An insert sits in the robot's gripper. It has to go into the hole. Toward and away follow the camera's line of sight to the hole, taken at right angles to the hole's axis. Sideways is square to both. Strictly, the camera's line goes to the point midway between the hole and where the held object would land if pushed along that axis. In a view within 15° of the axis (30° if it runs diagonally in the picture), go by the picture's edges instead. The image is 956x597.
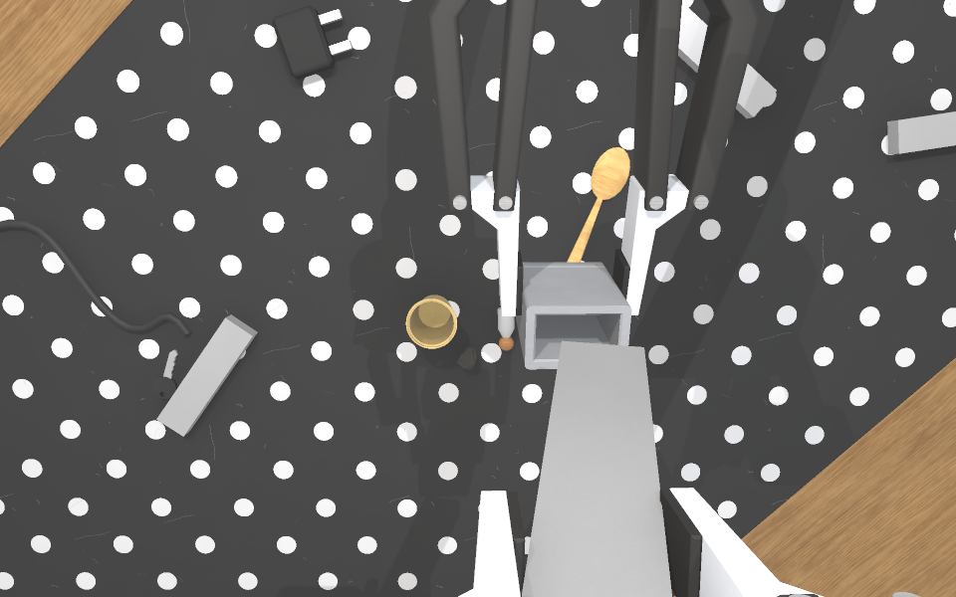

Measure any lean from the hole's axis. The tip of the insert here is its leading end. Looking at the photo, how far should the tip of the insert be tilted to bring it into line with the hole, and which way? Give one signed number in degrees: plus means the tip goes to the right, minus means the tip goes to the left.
-11°

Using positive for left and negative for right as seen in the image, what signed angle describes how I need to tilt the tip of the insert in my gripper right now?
11°

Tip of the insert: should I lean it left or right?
Left.

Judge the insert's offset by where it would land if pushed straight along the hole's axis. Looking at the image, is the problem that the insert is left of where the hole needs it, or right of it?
It's right of it.
